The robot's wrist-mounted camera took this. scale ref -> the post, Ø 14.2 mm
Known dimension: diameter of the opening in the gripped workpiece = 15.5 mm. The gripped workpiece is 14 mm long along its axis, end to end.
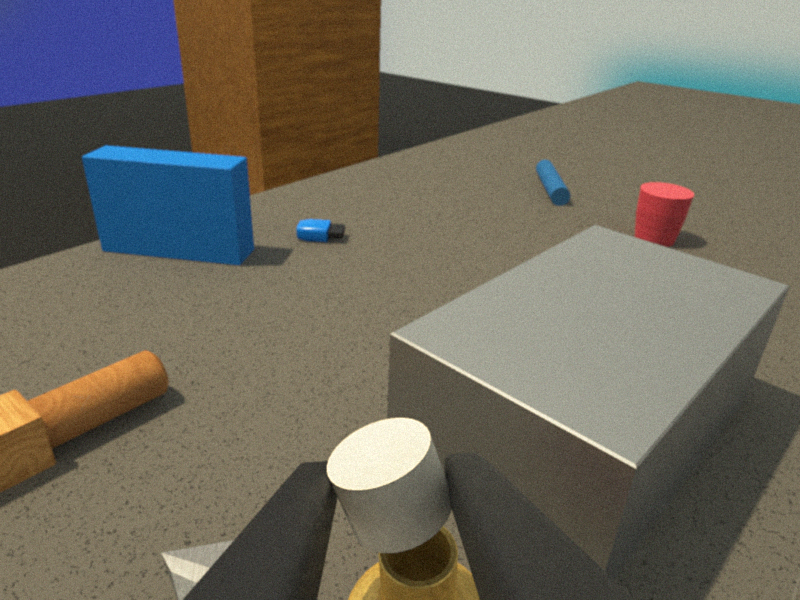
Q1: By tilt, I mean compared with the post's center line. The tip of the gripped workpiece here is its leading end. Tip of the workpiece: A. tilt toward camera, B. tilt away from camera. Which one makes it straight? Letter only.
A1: B
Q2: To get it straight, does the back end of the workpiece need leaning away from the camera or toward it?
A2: Toward the camera
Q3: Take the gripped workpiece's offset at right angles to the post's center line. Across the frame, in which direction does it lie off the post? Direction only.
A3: left
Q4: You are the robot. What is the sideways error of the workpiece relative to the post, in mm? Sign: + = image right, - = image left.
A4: -2.6 mm
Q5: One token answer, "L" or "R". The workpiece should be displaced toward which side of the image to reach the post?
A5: R
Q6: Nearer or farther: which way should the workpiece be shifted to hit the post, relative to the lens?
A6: Nearer
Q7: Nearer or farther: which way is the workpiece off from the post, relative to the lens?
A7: Farther
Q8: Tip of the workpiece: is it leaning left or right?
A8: Right.
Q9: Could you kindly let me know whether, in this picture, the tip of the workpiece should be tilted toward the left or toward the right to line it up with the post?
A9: The tip should be tilted toward the left.
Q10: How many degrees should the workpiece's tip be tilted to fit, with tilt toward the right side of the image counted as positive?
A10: -17°
